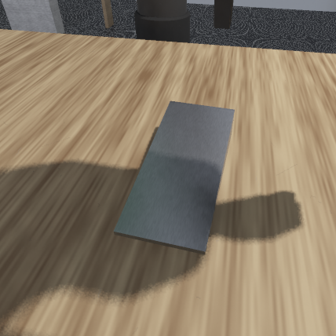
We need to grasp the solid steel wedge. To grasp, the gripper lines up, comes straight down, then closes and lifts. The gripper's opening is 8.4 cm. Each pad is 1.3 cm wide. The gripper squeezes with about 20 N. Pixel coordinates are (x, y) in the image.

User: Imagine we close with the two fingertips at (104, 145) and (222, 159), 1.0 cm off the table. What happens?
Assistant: A finger hits the solid steel wedge on the way in.
